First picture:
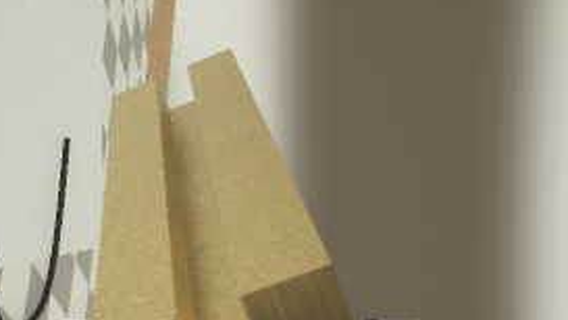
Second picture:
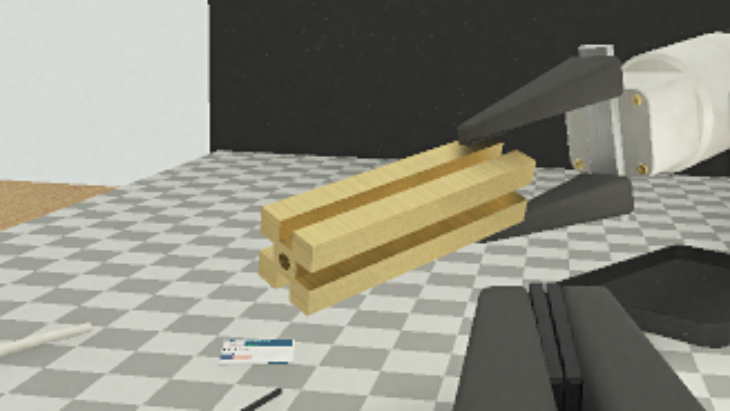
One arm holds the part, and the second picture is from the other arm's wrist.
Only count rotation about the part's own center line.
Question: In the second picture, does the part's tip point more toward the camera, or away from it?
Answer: Toward

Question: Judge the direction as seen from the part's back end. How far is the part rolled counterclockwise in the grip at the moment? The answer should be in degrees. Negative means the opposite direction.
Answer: 22.6

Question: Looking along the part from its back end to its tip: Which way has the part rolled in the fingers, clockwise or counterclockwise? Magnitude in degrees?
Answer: Counterclockwise, 22.6°

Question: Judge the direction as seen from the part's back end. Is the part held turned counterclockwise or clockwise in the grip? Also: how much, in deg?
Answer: Counterclockwise, 22.6°
